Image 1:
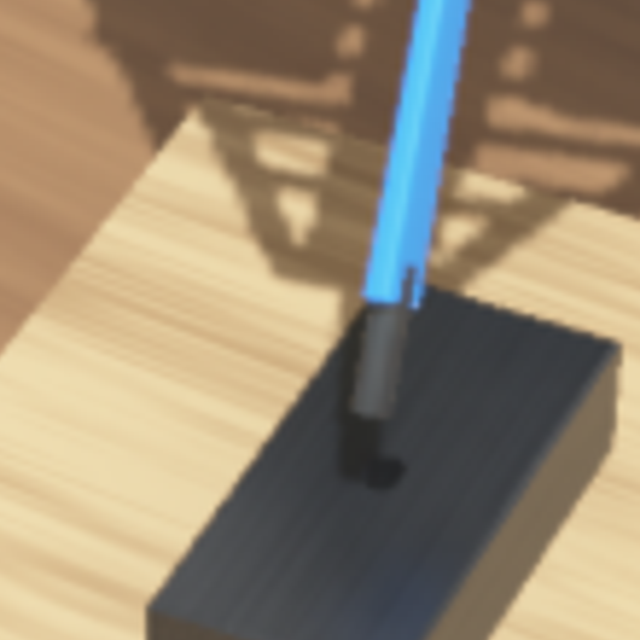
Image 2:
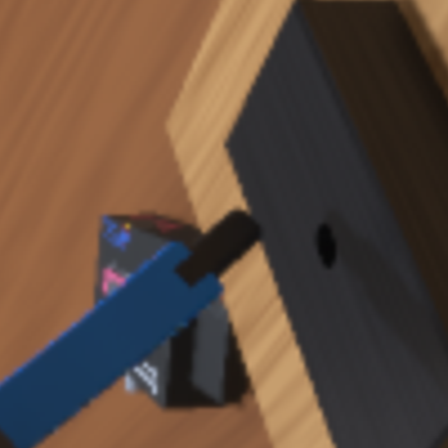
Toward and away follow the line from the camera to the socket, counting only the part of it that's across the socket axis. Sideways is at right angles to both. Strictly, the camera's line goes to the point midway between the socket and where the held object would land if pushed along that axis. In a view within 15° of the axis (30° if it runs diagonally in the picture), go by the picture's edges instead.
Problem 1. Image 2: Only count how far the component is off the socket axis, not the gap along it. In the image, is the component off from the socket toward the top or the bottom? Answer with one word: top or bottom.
top
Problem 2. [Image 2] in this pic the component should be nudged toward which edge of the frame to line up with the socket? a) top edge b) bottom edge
b
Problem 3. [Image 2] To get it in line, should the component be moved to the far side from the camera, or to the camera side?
To the camera side, 1.2 mm.
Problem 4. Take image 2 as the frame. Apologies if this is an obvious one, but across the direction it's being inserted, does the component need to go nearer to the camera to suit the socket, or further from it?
nearer
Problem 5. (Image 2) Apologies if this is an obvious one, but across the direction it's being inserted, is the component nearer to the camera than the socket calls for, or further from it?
further
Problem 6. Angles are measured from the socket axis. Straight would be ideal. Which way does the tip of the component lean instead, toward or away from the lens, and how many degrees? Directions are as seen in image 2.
Away from the lens, 31.5°
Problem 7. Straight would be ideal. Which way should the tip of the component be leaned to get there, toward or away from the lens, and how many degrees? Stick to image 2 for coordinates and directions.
Toward the lens, 31.5°
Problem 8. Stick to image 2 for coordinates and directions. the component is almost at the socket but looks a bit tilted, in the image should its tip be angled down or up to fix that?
its tip should be angled down.
